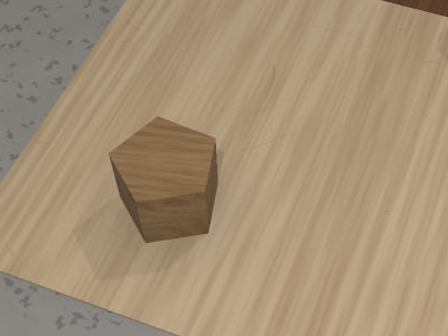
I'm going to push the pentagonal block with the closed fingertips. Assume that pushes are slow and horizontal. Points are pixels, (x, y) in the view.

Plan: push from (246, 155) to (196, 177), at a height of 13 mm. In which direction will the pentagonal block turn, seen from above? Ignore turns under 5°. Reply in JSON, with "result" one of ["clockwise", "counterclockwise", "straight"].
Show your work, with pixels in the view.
In the view, it goes mostly left.
The center of mass is at (168, 182). Projected to the push's height, it's at (169, 189).
The push's line passes through the center of mass.
Pushing left, through the center of mass, slides it with almost no turn.
Answer: {"result": "straight"}
